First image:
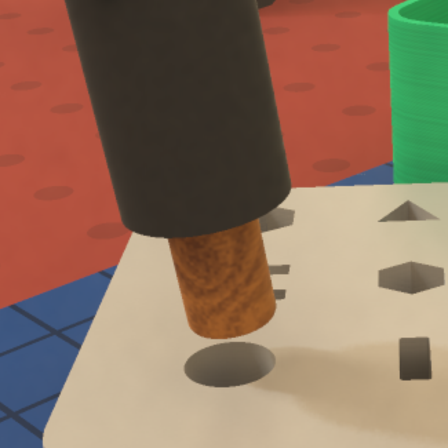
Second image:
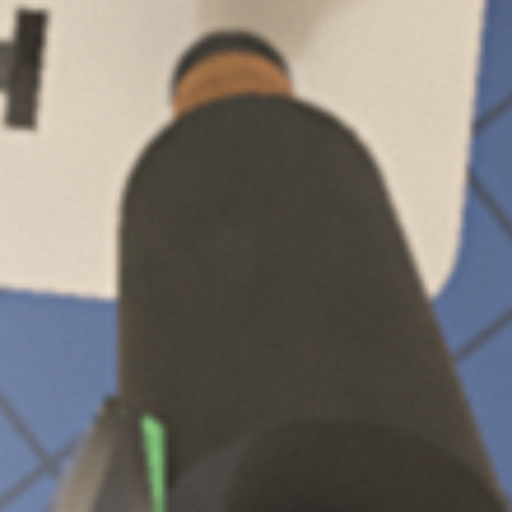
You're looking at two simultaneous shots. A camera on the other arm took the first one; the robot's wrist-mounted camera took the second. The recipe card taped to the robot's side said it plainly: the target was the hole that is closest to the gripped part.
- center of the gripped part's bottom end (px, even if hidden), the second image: [234, 109]
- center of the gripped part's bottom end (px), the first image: [233, 317]
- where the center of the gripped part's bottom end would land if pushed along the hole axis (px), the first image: [237, 362]
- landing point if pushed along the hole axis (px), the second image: [228, 81]
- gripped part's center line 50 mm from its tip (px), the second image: [293, 439]
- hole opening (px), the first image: [229, 363]
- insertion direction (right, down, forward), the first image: [0.04, 0.91, 0.42]
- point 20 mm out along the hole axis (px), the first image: [219, 259]
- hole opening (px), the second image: [231, 91]
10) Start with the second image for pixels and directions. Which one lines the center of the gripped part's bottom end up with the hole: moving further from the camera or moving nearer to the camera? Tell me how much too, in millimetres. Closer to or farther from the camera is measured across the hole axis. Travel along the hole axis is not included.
further, 1 mm
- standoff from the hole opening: 9 mm
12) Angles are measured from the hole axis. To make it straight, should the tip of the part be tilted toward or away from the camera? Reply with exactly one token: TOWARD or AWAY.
AWAY
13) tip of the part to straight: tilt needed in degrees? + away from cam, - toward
+6°
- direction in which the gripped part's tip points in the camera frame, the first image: [0.15, 0.89, 0.44]
